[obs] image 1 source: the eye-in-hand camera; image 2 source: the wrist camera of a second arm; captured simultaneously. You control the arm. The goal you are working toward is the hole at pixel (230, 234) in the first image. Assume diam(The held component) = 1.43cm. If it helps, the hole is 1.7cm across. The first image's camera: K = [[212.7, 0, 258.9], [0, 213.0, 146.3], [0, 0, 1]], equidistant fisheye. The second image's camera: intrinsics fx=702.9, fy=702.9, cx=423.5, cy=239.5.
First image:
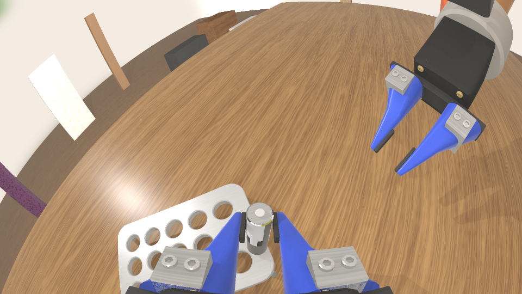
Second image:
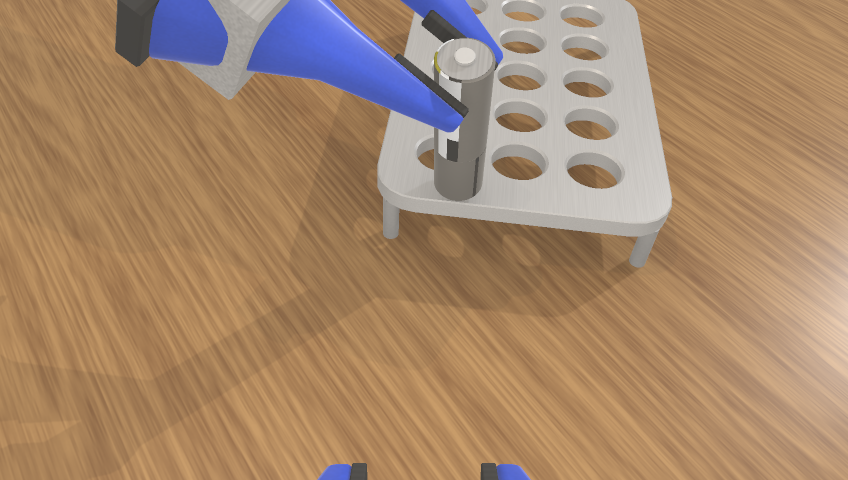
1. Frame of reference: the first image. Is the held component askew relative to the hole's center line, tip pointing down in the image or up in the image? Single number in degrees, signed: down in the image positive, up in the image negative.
3.2
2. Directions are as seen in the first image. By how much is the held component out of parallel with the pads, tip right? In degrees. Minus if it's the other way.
-2.1
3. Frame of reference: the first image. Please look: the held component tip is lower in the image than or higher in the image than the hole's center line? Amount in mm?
lower, 11 mm
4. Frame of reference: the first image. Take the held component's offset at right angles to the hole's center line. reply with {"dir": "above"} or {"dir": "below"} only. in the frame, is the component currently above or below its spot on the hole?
{"dir": "below"}
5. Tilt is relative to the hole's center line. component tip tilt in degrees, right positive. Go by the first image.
-13.5
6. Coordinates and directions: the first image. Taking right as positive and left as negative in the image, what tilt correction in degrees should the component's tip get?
13.5°
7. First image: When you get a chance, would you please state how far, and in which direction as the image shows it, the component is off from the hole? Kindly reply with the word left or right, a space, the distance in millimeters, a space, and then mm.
right 21 mm
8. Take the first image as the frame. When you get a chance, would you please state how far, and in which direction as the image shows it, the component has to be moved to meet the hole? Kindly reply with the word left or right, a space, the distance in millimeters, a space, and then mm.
left 21 mm
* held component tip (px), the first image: [257, 245]
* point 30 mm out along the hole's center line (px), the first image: [216, 218]
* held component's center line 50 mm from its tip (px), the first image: [259, 213]
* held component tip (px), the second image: [458, 181]
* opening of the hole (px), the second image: [518, 159]
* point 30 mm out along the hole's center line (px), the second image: [534, 77]
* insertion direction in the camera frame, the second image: [-0.05, 0.68, 0.73]
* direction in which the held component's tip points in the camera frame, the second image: [0.01, 0.49, 0.87]
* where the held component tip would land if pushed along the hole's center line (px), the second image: [457, 187]
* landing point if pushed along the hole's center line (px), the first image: [257, 246]
